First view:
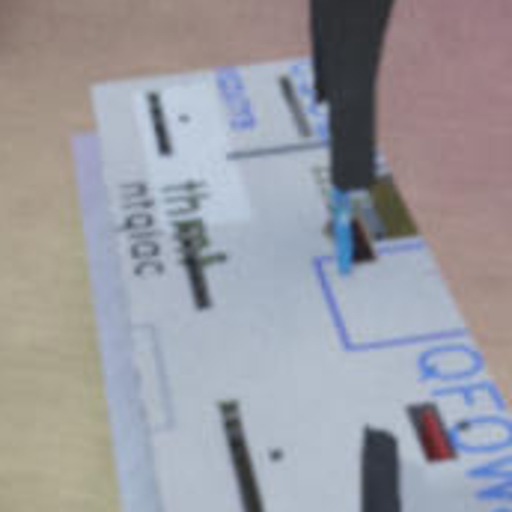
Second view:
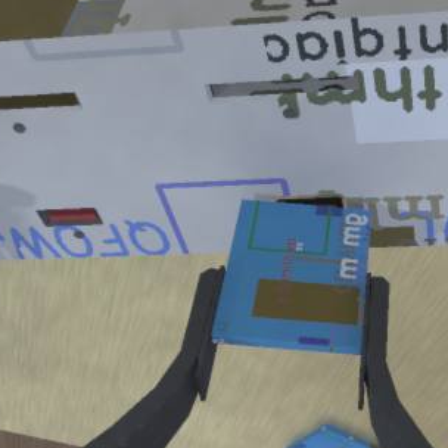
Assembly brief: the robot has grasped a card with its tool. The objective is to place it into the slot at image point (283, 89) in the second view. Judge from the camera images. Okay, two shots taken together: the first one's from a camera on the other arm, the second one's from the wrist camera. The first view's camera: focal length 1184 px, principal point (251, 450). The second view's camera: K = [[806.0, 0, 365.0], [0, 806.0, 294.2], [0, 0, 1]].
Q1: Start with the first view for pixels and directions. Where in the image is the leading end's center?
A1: (340, 232)
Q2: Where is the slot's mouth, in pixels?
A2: (194, 263)
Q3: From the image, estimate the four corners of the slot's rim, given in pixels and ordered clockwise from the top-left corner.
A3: (176, 223), (191, 221), (213, 306), (196, 308)
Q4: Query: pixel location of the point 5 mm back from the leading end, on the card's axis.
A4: (339, 207)
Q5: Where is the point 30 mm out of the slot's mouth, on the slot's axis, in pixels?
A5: (179, 99)
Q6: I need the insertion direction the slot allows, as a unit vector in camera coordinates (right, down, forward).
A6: [0.04, 0.71, 0.70]
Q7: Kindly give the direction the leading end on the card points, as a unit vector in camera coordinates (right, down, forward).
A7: [0.08, 0.70, 0.71]
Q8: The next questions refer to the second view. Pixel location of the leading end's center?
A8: (306, 208)
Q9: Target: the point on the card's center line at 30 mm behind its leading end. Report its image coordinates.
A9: (288, 336)
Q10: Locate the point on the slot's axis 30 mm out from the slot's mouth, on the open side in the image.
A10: (258, 222)
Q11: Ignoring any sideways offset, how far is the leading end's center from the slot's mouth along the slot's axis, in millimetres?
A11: 2 mm
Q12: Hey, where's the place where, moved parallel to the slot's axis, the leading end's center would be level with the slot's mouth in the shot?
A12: (307, 199)
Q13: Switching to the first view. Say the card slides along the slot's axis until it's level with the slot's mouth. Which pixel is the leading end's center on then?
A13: (340, 243)
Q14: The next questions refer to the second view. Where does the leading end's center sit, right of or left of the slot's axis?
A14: right
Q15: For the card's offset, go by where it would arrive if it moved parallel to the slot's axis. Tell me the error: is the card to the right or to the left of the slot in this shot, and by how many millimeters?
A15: To the right, 7 millimeters
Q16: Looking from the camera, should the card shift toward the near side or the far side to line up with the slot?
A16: Near side
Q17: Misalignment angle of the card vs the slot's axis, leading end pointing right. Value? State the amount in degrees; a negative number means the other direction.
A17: 0.4
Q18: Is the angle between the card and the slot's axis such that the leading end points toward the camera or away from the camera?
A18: away
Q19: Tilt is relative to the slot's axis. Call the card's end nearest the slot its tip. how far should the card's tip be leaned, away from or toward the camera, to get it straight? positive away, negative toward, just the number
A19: -1.9°
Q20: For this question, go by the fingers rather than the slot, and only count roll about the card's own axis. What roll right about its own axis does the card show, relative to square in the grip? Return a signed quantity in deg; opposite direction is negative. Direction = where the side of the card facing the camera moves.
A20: 3.1
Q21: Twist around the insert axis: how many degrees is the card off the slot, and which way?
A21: 9.9°, clockwise
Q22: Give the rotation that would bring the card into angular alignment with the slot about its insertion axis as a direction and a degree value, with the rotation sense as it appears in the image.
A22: anticlockwise 9.9 deg
